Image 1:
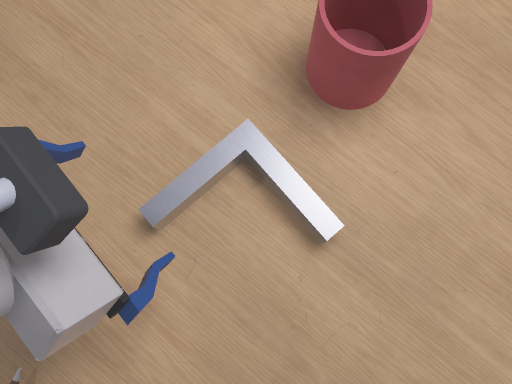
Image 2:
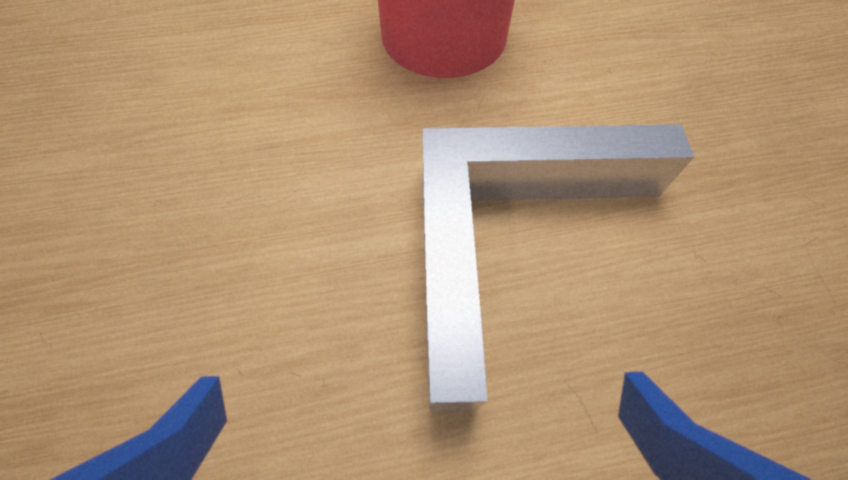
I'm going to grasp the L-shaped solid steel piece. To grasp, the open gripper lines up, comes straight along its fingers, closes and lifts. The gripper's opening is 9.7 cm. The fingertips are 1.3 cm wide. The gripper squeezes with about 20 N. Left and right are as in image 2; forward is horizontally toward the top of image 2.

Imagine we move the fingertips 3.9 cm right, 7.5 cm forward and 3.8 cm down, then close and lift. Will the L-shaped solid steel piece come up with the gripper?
Yes

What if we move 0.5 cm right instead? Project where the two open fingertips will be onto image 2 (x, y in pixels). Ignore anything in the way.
(243, 399) and (640, 394)

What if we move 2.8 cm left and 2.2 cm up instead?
(36, 384) and (527, 379)

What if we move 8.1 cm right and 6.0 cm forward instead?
(527, 191) and (840, 188)
